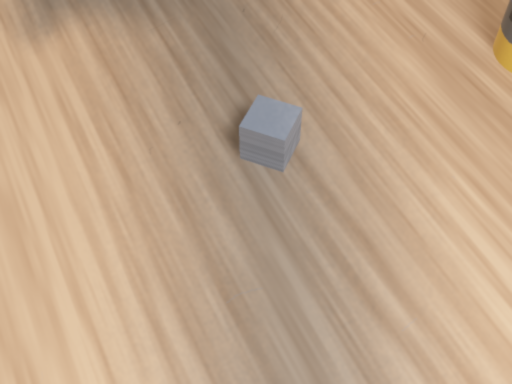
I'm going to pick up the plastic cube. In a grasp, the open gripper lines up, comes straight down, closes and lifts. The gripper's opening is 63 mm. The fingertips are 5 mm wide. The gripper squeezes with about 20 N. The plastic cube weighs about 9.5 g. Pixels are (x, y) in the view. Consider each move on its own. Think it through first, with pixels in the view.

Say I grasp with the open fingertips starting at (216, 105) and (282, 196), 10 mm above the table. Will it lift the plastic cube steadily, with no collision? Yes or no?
Way in: clear.
The fingers overlap it by 12 mm from their tips.
They only catch its edge, so the first finger pushes it aside.
Answer: No

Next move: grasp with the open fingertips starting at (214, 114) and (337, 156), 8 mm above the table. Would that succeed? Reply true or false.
Way in: clear.
The fingers overlap it by 14 mm from their tips.
Width at the pads: 21 mm
Once gripped, the pads press on it head-on.
Weight: about 9.5 g
Center of mass: (270, 133), 2 mm horizontally from the middle of where it's gripped
The pads can hold that.
Answer: true

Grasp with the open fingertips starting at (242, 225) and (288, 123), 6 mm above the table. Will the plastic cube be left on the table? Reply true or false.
Way in: clear.
The fingers overlap it by 16 mm from their tips.
Width at the pads: 22 mm
Once gripped, the pads press on it about 10° from head-on.
Weight: about 9.5 g
Center of mass: (270, 133), 4 mm horizontally from the middle of where it's gripped
The pads can hold that.
Answer: false

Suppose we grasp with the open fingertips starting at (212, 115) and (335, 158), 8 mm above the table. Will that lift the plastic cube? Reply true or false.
Way in: clear.
The fingers overlap it by 14 mm from their tips.
Width at the pads: 21 mm
Once gripped, the pads press on it head-on.
Weight: about 9.5 g
Center of mass: (270, 133), 1 mm horizontally from the middle of where it's gripped
The pads can hold that.
Answer: true

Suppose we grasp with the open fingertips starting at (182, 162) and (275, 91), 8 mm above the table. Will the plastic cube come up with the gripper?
Way in: clear.
Between the pads: nothing. They close 3 mm to the side of it.
Answer: No

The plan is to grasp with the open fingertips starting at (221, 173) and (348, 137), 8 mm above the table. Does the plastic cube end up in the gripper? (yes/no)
Way in: clear.
The fingers overlap it by 14 mm from their tips.
They meet a corner or a slope.
That's too steep for friction to hold.
Answer: no

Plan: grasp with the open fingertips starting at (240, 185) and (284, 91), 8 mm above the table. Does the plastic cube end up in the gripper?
Way in: clear.
The fingers overlap it by 14 mm from their tips.
Width at the pads: 21 mm
Once gripped, the pads press on it head-on.
Weight: about 9.5 g
Center of mass: (270, 133), 3 mm horizontally from the middle of where it's gripped
The pads can hold that.
Answer: Yes

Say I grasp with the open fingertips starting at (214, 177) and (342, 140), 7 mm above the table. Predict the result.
Way in: clear.
The fingers overlap it by 15 mm from their tips.
They meet a corner or a slope.
That's too steep for friction to hold.
Answer: It slips out as the fingers close.
